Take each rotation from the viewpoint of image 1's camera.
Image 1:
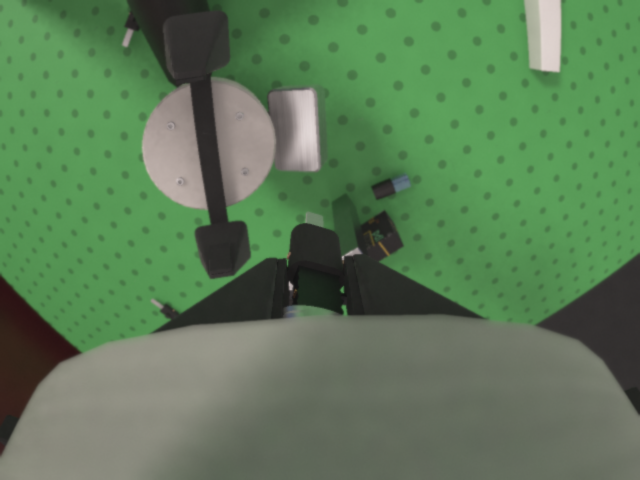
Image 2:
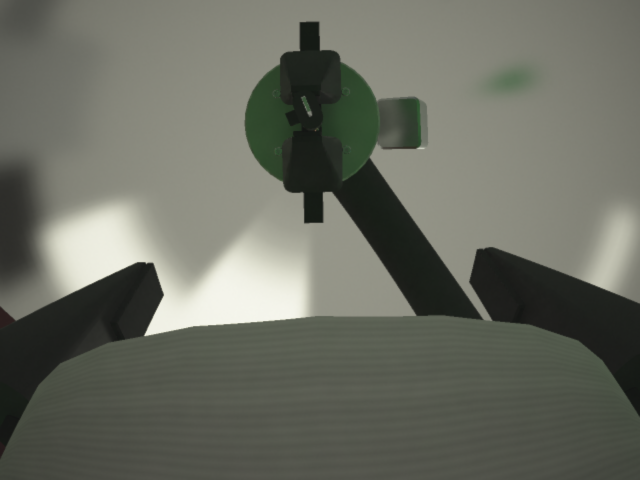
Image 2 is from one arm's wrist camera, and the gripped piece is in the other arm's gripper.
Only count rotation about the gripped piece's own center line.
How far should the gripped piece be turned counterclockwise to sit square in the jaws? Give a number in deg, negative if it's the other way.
21
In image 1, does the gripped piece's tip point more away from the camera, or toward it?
Away
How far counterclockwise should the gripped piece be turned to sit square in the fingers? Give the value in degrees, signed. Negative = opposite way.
21
